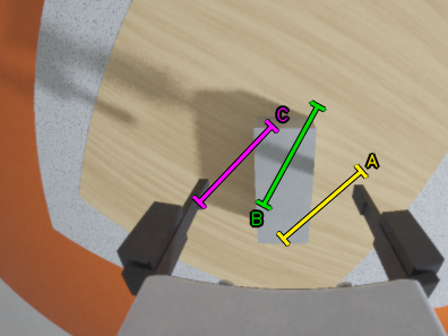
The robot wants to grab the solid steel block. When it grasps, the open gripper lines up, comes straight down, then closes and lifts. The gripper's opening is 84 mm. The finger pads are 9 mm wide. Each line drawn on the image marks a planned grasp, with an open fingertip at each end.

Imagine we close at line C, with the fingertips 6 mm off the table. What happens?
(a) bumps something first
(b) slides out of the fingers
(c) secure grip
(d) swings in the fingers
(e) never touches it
a
